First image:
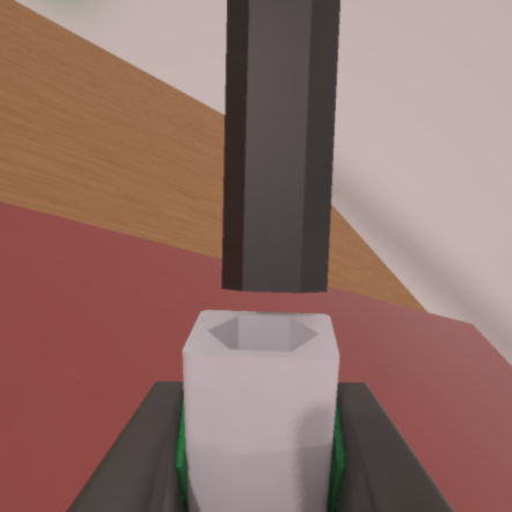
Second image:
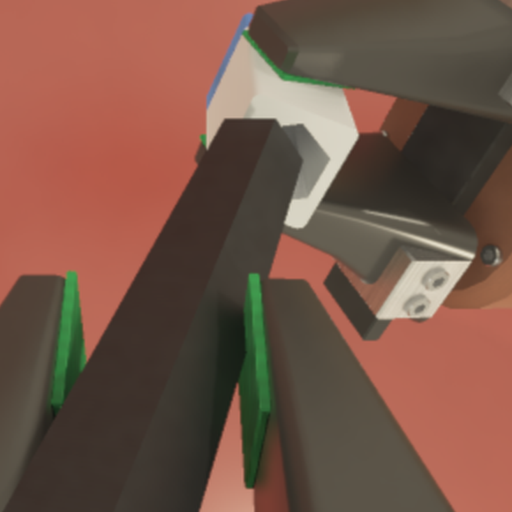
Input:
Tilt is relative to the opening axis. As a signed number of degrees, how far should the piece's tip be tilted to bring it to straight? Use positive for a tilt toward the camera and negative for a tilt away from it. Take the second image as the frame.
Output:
+7°
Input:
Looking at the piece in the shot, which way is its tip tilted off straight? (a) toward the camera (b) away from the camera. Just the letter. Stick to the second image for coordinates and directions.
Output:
b
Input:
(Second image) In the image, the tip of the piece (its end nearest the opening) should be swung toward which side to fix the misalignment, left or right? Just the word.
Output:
left
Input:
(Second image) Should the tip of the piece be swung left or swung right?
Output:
It should be swung left.
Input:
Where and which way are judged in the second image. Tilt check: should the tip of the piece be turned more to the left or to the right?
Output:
left
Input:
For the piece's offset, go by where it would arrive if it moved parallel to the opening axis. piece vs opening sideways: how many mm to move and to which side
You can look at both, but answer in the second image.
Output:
4.6 mm, right
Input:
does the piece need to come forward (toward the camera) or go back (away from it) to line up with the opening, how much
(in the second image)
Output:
back, 4.5 mm
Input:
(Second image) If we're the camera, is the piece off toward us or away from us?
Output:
toward us
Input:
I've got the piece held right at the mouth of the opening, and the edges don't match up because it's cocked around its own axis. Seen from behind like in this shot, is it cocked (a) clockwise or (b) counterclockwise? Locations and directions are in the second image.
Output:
a
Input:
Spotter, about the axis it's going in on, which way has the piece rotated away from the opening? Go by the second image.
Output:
Clockwise
